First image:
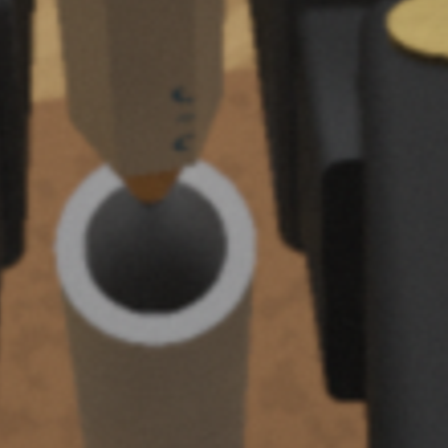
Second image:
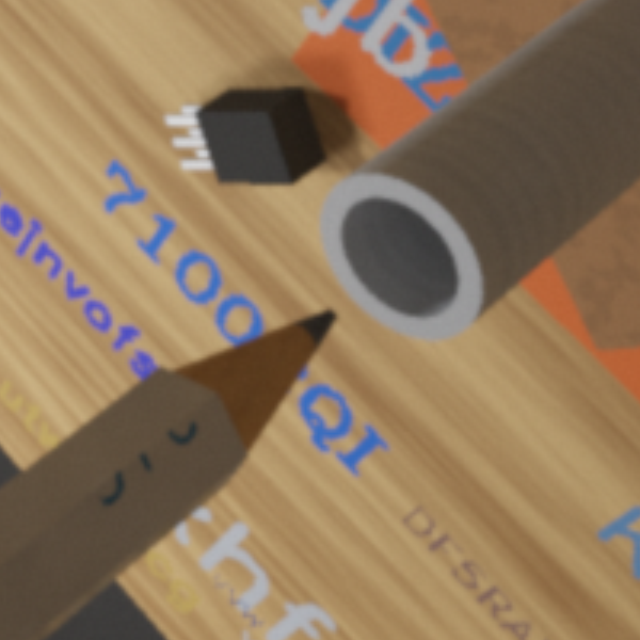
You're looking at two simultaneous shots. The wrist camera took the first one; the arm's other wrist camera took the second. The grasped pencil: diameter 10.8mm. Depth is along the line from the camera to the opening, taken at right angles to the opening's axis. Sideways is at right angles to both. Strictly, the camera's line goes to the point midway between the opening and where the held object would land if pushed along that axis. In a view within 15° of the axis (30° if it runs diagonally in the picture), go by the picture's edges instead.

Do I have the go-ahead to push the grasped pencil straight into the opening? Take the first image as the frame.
Yes. It's lined up and straight, so guide it straight in.
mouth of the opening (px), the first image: (155, 245)
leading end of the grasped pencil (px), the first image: (150, 202)
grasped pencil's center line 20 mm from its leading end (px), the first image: (145, 95)
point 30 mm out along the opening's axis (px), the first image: (148, 90)
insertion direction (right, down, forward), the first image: [-0.01, 0.55, 0.84]
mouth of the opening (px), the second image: (398, 257)
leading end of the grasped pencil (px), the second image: (332, 314)
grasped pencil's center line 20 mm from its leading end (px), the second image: (172, 442)
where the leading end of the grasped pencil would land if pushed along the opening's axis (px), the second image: (400, 260)
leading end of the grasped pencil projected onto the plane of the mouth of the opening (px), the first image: (153, 246)
